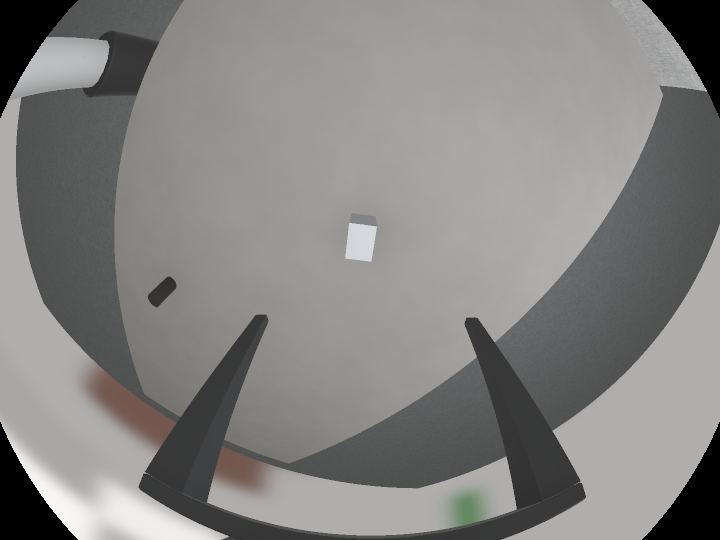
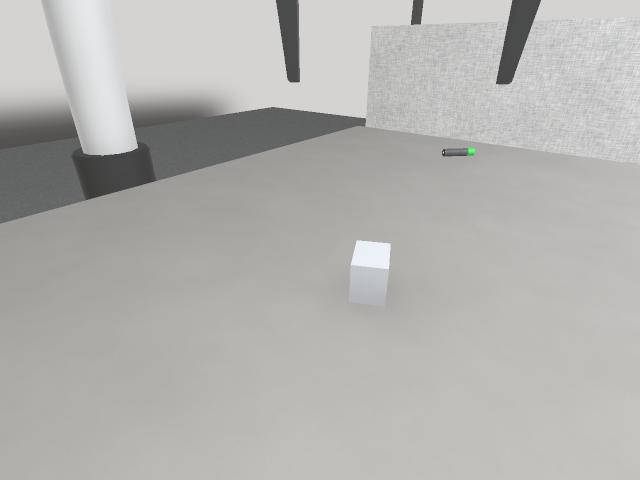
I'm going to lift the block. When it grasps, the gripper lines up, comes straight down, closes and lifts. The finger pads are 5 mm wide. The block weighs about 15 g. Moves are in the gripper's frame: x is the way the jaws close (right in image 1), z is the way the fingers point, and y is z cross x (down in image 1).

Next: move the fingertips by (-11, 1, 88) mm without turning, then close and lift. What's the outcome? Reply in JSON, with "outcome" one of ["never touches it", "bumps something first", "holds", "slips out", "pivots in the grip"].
{"outcome": "never touches it"}

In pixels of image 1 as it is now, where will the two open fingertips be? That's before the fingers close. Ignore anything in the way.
(293, 243) and (413, 244)

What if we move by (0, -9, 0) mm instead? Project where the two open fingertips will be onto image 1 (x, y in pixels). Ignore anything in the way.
(263, 302) and (470, 304)
